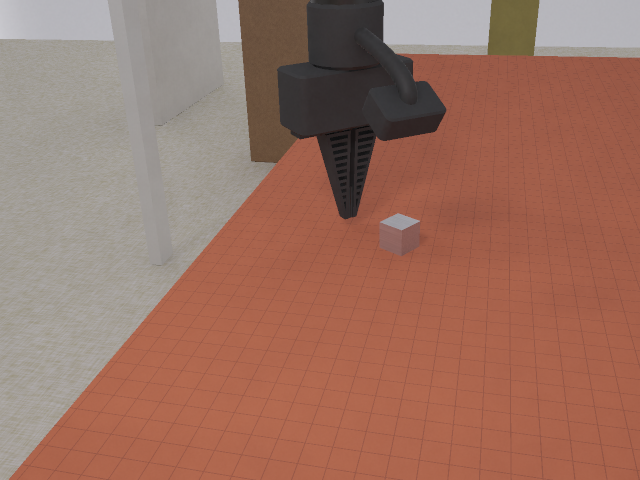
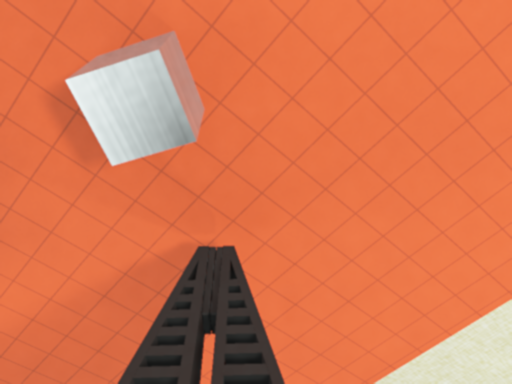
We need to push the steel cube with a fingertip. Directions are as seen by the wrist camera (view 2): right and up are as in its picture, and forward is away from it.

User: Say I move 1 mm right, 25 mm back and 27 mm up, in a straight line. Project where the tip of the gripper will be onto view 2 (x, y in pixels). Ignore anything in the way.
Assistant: (212, 181)

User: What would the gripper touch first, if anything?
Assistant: Nothing

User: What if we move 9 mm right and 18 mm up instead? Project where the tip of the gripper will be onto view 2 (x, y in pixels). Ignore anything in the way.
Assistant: (241, 206)

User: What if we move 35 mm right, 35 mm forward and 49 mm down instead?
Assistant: (300, 349)

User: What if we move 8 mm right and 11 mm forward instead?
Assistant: (240, 251)
